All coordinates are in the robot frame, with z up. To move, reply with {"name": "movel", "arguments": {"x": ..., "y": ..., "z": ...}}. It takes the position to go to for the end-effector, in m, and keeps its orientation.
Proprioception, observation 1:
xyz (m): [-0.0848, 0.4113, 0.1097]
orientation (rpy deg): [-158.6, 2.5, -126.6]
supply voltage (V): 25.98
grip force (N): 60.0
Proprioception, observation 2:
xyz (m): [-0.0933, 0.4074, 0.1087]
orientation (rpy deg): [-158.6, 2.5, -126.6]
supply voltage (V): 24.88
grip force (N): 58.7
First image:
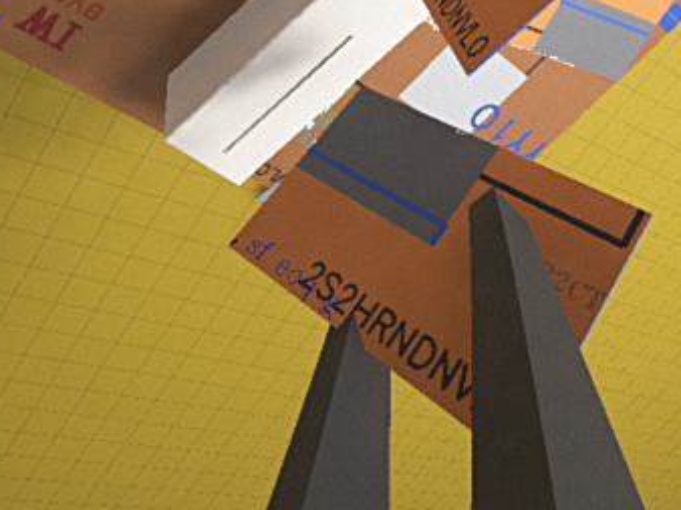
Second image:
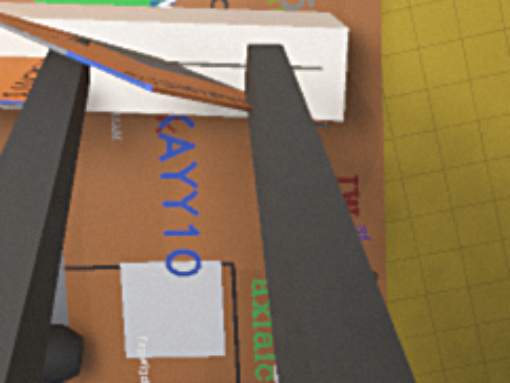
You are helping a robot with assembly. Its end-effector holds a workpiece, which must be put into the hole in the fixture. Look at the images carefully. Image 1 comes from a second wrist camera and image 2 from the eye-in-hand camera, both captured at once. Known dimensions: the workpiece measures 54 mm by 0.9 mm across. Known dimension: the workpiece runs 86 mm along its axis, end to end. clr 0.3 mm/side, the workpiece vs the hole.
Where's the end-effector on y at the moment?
0.4074
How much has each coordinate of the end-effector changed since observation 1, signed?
[-0.0085, -0.0039, -0.0010]
